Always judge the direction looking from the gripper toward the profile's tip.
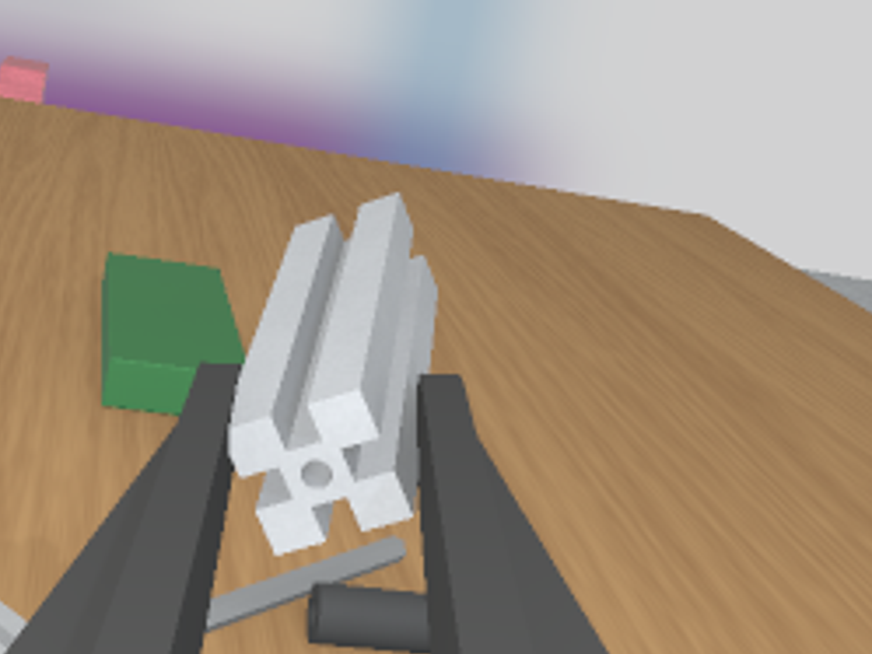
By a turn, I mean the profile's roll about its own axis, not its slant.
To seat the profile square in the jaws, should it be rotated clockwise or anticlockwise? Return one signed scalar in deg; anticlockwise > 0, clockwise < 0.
-24
